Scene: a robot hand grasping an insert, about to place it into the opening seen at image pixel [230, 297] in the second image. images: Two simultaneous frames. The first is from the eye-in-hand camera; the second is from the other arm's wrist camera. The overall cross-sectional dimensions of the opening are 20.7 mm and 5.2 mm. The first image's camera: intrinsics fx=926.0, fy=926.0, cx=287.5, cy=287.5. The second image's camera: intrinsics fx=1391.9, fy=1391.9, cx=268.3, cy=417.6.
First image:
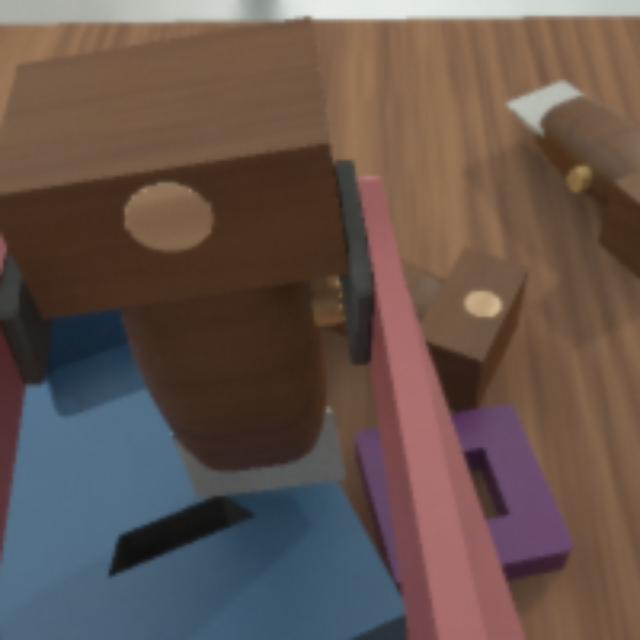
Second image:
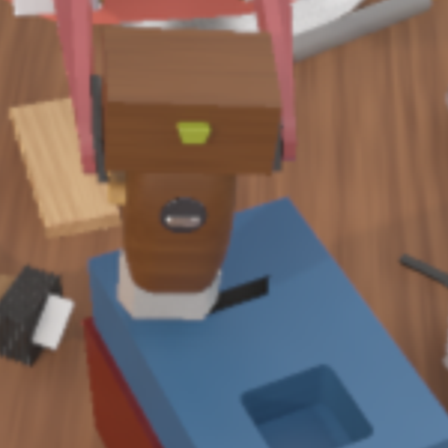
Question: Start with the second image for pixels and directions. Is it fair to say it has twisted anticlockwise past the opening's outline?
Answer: No

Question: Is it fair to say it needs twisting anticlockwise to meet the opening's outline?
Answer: Yes

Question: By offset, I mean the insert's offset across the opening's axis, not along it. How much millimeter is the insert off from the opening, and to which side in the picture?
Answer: 12.6 mm to the left

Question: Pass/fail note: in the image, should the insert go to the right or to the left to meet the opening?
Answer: To the right

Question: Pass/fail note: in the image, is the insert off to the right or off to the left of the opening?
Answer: Off to the left

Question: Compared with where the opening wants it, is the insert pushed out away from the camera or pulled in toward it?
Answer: Pulled in

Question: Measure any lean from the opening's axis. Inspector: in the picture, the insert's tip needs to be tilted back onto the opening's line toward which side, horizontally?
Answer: Right
